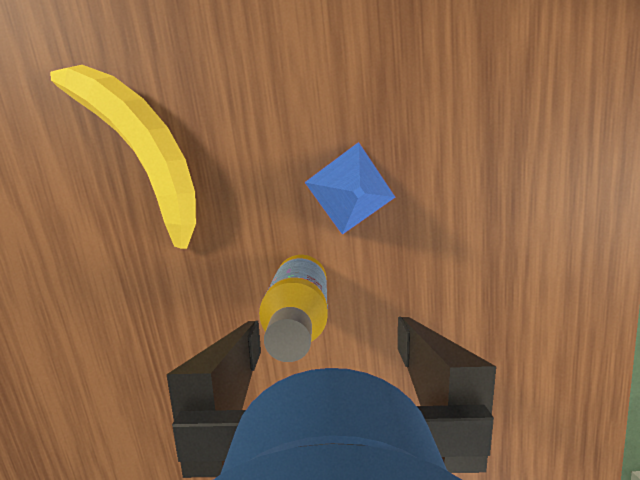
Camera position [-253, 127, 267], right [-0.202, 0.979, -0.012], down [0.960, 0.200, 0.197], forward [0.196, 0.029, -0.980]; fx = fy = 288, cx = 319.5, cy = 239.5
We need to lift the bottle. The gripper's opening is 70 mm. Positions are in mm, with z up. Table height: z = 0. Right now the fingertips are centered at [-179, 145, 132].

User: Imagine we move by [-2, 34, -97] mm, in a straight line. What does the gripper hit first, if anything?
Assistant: The bottle

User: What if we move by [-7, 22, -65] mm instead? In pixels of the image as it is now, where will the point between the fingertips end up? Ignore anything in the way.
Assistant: [358, 285]

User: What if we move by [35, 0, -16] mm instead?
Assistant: [315, 373]
